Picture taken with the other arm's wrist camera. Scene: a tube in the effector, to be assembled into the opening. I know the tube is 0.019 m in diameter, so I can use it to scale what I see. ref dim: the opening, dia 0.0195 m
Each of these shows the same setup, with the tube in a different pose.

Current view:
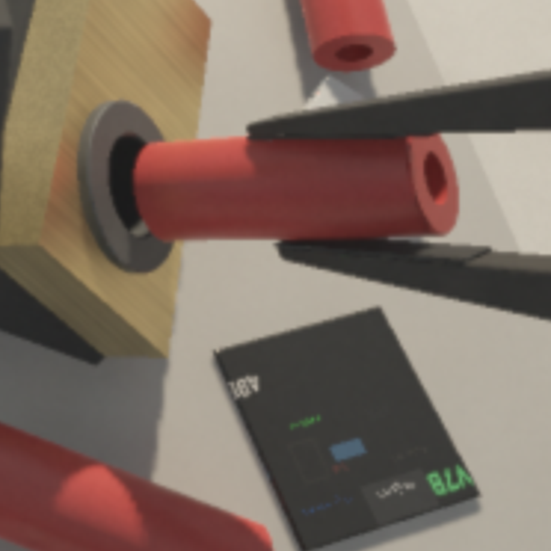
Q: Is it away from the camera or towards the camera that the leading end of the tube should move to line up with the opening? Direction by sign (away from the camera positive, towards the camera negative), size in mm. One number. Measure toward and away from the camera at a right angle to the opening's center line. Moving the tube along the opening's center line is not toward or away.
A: -4

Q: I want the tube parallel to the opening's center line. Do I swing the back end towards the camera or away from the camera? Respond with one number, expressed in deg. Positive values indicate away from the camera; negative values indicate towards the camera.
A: 3

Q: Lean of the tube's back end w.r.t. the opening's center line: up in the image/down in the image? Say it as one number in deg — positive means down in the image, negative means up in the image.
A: 1
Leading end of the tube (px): (162, 191)
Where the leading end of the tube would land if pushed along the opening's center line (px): (148, 192)

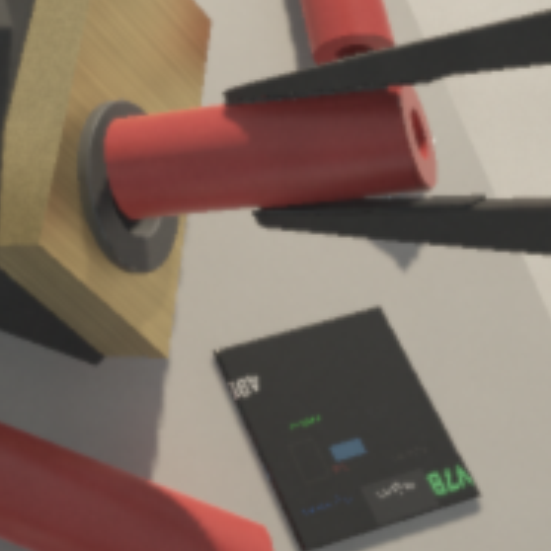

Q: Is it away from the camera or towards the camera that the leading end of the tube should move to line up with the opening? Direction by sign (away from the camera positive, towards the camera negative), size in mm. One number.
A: 8

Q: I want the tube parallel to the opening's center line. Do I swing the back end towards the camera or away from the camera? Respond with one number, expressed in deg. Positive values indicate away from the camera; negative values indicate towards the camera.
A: -7

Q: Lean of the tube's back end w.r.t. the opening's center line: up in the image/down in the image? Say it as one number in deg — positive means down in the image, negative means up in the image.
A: -1
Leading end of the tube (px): (127, 168)
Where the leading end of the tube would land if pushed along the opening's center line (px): (113, 169)

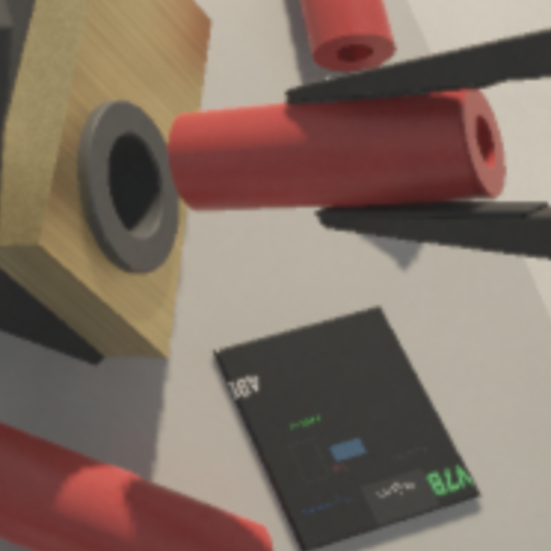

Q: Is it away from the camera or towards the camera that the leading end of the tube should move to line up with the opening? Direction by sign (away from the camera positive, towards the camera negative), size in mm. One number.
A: -3

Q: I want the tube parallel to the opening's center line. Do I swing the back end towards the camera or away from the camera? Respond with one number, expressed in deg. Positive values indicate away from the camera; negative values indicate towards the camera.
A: 0

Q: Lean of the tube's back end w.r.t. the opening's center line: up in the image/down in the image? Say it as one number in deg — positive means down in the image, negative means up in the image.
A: 1
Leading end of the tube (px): (193, 161)
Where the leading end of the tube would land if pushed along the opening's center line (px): (141, 166)

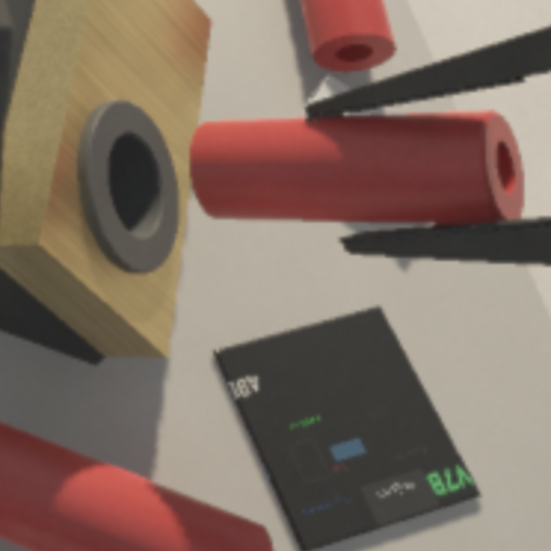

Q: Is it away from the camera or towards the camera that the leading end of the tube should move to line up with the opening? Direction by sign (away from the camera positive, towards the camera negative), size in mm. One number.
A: -10

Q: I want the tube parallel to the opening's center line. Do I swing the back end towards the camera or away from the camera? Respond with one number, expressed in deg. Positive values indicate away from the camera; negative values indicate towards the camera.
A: 1

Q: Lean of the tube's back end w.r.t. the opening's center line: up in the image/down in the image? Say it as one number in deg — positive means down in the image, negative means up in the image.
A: 4
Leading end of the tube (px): (213, 169)
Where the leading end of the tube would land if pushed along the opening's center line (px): (159, 174)

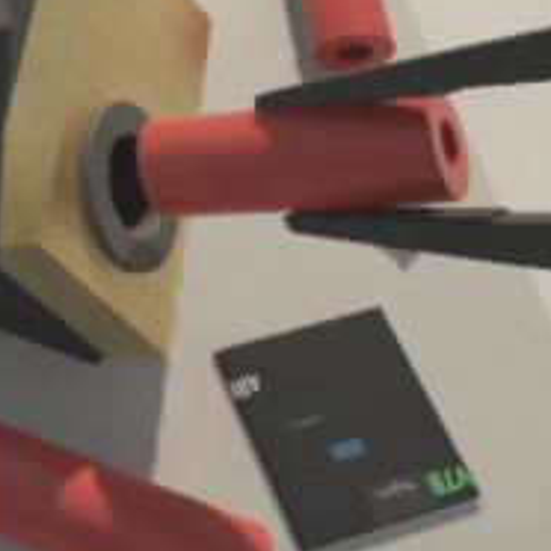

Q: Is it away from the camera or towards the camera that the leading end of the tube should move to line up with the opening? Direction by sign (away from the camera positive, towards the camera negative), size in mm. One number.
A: 0

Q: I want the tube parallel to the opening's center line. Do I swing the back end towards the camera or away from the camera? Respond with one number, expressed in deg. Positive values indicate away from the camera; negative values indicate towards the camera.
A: -2

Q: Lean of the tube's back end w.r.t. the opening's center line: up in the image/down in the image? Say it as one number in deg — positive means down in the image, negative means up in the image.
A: 1
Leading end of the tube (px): (162, 168)
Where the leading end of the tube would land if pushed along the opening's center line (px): (134, 170)

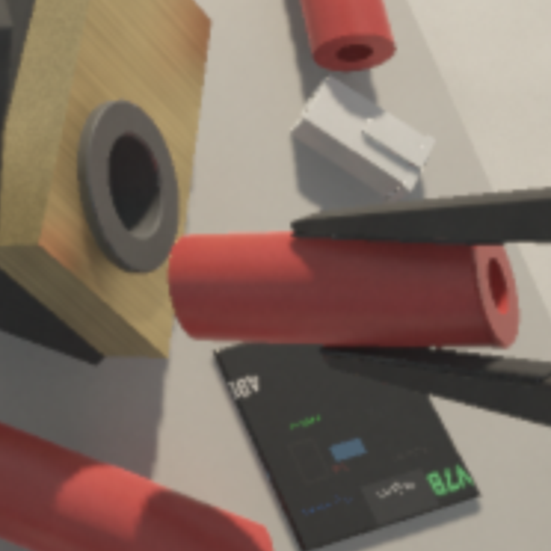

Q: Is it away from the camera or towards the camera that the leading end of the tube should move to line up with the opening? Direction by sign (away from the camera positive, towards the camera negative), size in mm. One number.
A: 0

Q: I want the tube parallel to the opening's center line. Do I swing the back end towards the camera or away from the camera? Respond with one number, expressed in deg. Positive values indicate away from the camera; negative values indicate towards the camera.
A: 0

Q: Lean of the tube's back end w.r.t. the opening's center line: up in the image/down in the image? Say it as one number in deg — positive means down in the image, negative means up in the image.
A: 1
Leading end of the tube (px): (193, 287)
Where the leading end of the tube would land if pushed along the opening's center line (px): (150, 288)

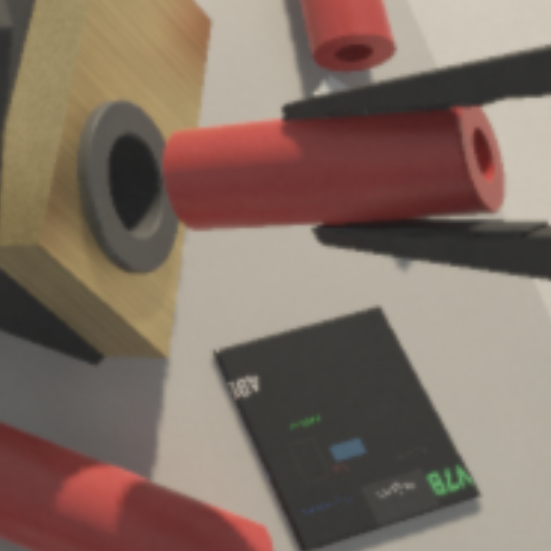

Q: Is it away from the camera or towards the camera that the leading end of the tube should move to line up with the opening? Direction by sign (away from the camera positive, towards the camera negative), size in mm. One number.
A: 0

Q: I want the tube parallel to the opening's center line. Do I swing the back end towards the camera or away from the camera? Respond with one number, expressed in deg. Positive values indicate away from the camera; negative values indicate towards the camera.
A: 0

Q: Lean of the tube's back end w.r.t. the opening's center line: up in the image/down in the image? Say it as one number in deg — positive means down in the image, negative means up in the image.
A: 0
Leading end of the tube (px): (189, 179)
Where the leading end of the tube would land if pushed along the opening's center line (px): (136, 184)
